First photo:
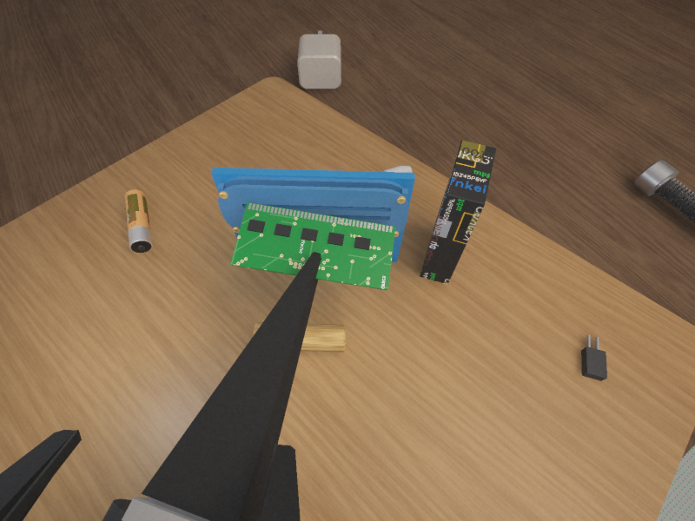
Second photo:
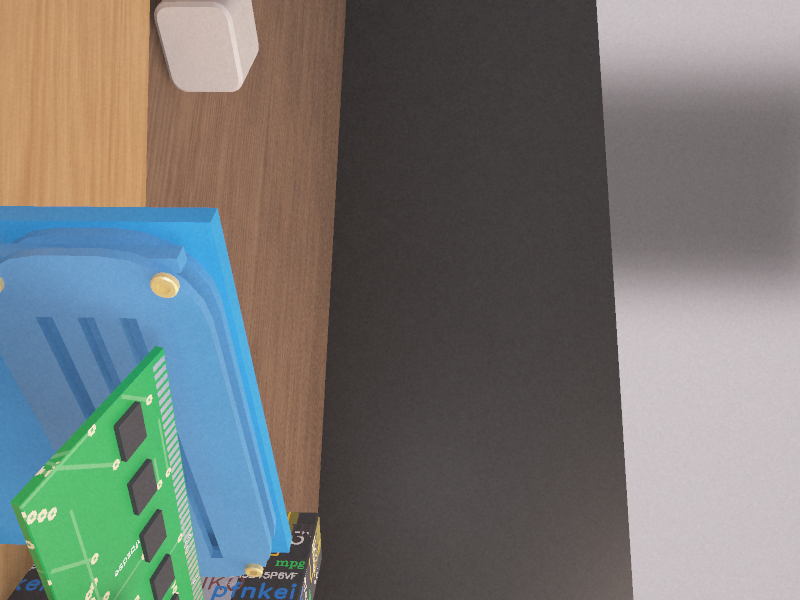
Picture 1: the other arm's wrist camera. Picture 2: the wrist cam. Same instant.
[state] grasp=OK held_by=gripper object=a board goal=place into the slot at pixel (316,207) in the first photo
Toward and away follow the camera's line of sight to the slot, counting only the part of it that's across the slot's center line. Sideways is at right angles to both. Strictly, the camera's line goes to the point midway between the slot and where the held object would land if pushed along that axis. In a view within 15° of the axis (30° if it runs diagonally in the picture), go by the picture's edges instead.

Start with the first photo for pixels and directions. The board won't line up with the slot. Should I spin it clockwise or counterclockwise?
Spin it 4° counterclockwise.

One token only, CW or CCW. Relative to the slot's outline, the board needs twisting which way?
CCW

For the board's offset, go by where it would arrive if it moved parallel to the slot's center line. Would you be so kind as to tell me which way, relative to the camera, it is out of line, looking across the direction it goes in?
Toward the camera

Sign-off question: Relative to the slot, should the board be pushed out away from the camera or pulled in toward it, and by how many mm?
Out away from the camera, 2.5 mm

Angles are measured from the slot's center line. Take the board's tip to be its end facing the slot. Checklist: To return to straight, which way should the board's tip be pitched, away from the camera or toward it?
The tip should be pitched 13° away from the camera.

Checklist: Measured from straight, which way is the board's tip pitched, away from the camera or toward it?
The tip is pitched 13° toward the camera.

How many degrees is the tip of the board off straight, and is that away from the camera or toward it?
13°, toward the camera

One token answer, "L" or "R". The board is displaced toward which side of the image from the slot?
R

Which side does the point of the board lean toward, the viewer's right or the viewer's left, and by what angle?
The viewer's right, 5°
